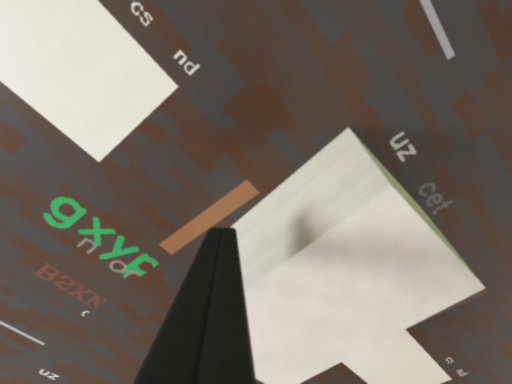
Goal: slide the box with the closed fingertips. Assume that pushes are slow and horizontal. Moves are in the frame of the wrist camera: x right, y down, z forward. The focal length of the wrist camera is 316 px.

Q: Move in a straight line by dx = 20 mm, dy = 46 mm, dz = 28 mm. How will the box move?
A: It slides, and turns counterclockwise by about 20° (seen from above).
